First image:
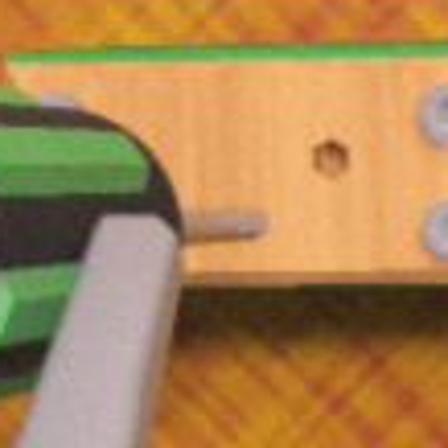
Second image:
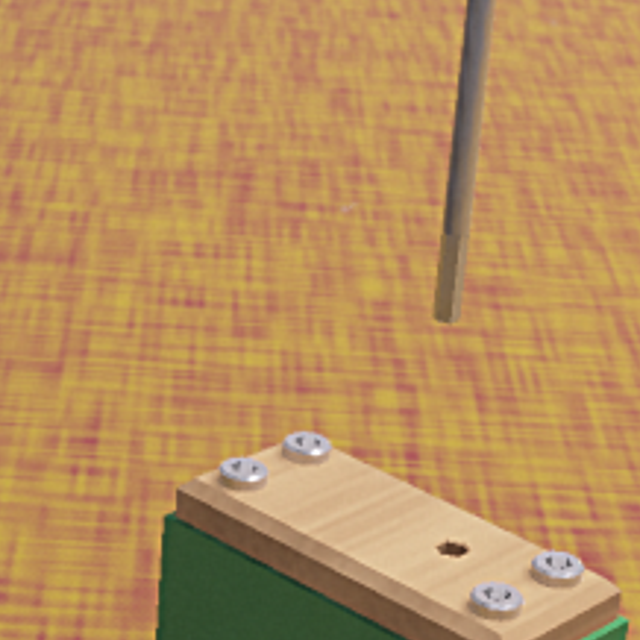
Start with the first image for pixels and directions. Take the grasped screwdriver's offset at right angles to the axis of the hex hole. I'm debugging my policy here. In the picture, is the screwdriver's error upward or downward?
Downward

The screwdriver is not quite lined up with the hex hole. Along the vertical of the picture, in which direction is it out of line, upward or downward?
Downward

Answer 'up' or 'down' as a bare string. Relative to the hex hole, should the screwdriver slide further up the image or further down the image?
up

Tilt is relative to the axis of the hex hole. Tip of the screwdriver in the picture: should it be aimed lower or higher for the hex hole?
higher

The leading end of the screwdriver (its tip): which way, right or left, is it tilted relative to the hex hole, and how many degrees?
Right, 3°

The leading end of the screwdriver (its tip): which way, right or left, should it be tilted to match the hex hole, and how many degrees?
Left, 3°

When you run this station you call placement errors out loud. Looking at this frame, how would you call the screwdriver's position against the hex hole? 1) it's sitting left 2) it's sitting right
1
